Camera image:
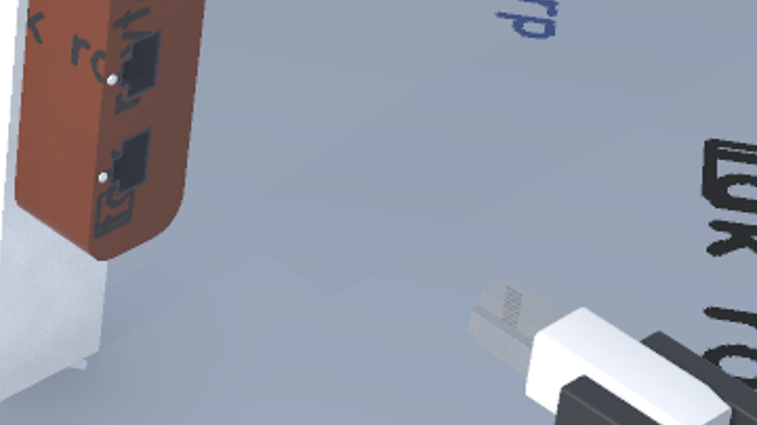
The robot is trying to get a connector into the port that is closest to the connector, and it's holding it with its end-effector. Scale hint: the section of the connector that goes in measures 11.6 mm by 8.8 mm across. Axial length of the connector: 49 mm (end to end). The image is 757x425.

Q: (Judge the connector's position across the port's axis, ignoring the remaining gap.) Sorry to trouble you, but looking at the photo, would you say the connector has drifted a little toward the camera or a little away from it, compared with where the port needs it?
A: away
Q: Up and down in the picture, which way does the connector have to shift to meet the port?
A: Up
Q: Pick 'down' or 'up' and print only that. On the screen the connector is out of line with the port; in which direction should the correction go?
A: up
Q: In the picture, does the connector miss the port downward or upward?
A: It misses downward in the picture.
